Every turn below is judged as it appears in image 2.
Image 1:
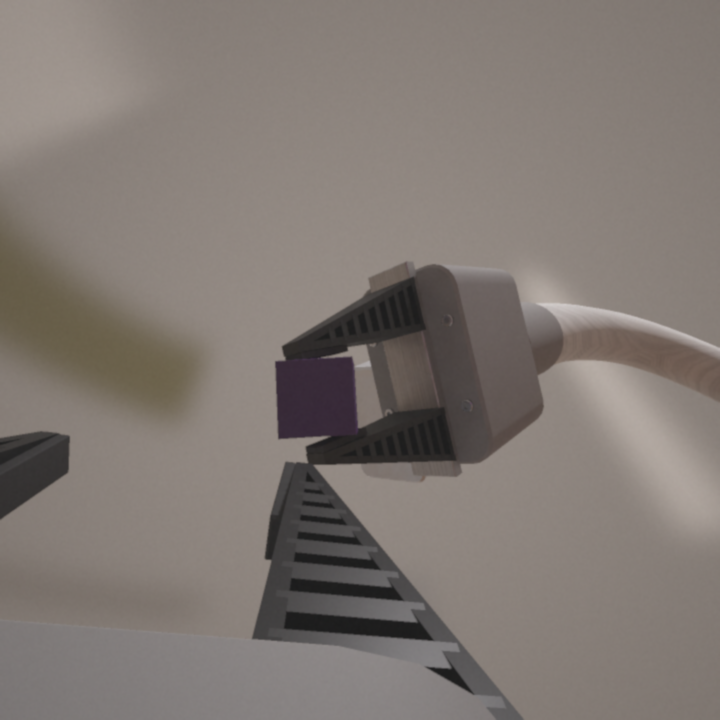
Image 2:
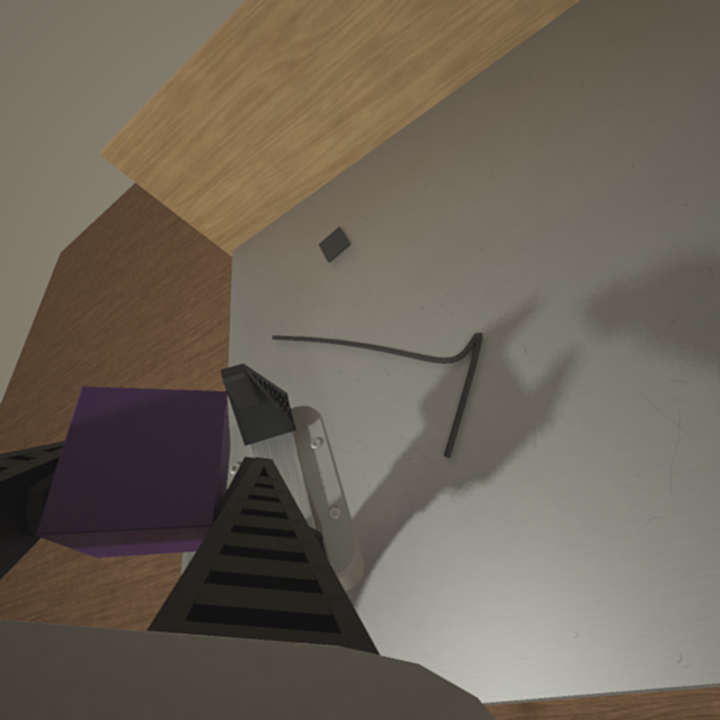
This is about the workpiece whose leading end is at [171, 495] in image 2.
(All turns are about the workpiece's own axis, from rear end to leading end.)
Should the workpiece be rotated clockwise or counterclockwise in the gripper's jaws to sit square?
Clockwise
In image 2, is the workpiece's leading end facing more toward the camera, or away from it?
Away
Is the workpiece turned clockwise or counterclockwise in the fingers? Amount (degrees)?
Counterclockwise, 9 degrees
